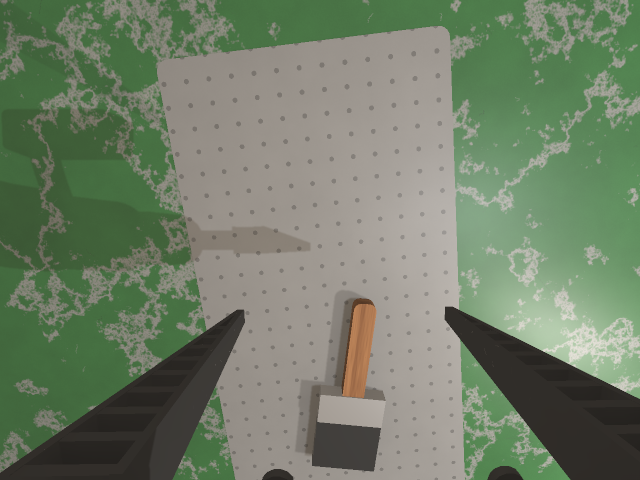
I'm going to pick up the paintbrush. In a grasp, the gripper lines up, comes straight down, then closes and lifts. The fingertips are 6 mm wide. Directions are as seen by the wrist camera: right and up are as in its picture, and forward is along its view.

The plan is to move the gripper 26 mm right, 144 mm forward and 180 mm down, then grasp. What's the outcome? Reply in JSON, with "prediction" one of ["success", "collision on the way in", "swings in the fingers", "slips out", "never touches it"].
{"prediction": "never touches it"}

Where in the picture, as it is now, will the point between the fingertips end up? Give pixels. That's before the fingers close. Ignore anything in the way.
(361, 473)

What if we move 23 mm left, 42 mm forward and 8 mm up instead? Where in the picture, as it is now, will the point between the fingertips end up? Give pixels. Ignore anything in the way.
(298, 283)

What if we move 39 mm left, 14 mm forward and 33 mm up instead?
(262, 240)

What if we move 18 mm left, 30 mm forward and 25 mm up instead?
(306, 254)

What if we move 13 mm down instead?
(344, 344)
